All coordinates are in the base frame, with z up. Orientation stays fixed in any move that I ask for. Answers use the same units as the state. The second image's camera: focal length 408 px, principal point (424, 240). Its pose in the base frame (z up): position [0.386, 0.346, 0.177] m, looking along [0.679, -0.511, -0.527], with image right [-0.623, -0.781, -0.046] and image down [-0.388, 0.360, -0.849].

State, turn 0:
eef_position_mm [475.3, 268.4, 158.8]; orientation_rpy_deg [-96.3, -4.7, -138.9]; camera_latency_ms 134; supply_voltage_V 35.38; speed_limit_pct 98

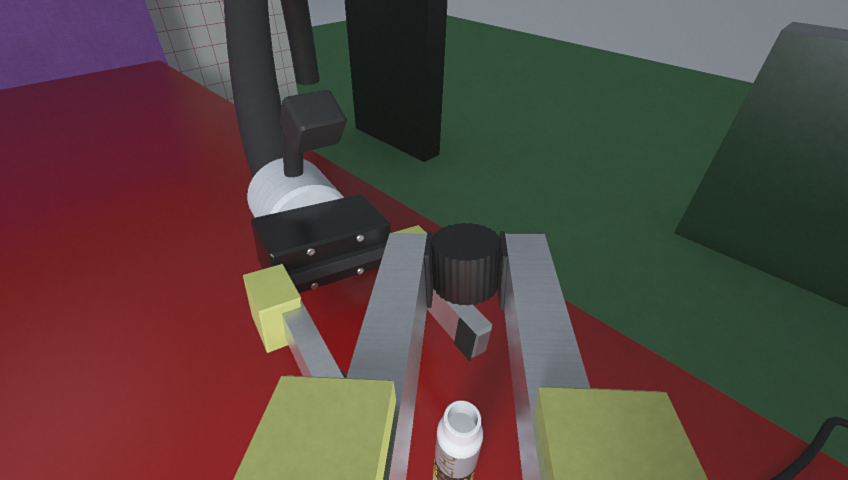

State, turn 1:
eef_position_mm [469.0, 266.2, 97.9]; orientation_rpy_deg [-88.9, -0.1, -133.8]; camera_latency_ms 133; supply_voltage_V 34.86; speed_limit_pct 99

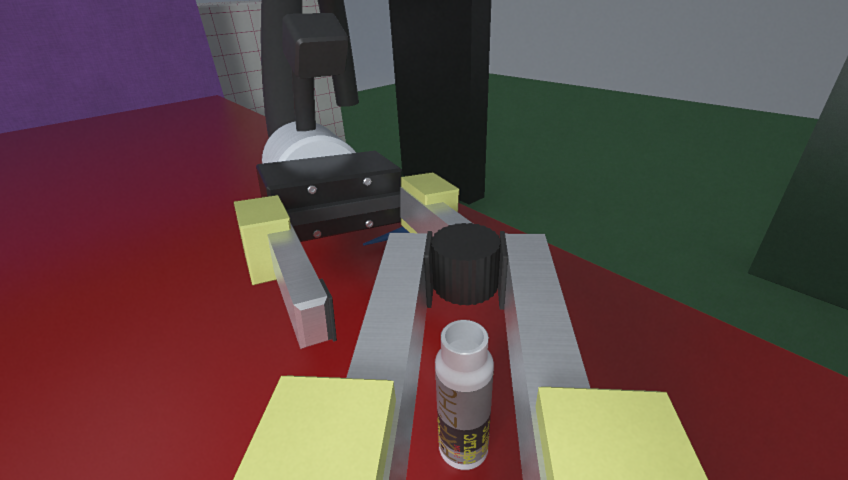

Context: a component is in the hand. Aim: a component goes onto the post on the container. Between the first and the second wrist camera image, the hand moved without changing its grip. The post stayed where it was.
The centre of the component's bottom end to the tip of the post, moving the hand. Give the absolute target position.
[466.5, 268.8, 76.8]

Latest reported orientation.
[-88.9, -0.1, -133.8]

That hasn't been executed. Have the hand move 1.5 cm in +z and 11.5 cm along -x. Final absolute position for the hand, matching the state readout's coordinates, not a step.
[354.0, 266.2, 112.9]

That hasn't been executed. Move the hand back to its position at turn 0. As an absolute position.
[475.3, 268.4, 158.8]
